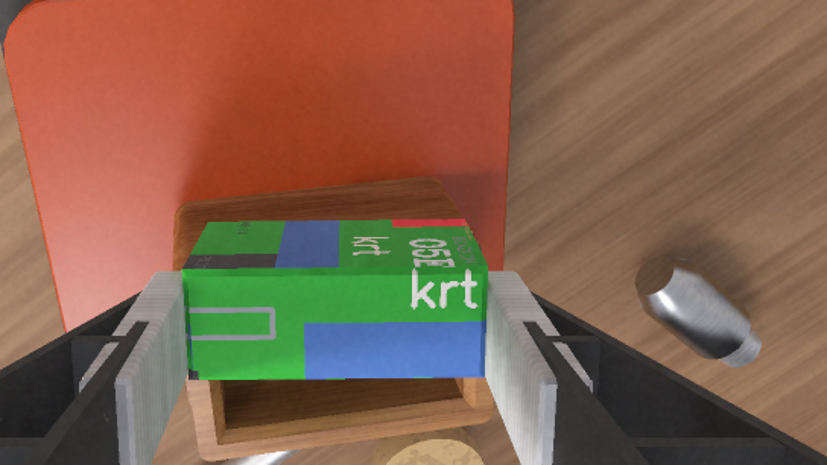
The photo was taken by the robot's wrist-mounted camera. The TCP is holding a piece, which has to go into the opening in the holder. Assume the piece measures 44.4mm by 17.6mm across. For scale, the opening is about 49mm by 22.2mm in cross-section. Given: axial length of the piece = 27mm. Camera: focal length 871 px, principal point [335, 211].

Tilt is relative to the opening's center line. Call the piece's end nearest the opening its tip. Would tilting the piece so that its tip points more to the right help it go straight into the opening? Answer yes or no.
no

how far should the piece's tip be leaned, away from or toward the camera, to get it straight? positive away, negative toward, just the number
-13°

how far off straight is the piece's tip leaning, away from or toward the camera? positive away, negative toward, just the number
+13°

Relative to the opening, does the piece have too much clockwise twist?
Yes.

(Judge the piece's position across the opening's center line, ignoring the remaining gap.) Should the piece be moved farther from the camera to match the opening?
Yes

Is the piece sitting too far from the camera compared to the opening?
No

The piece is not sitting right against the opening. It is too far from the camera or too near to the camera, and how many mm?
Too near to the camera, by 27 mm.
